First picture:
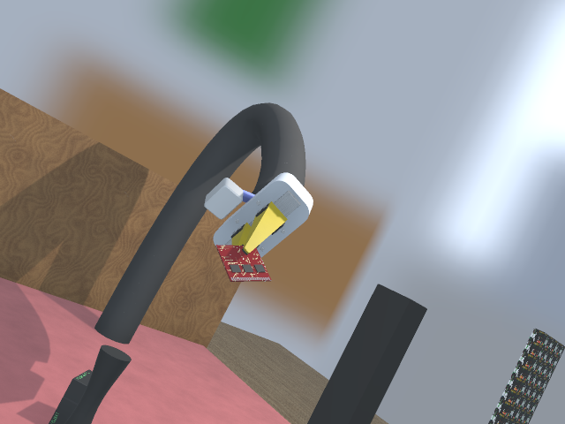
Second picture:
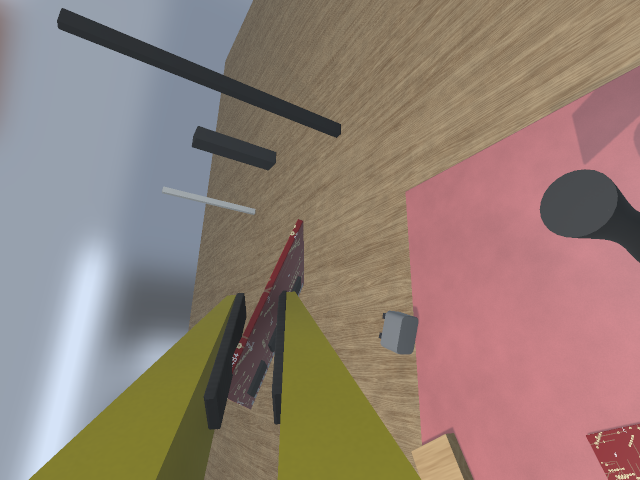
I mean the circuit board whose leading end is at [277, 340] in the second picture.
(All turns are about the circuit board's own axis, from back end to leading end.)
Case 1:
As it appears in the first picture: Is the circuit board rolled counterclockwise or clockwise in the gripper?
counterclockwise
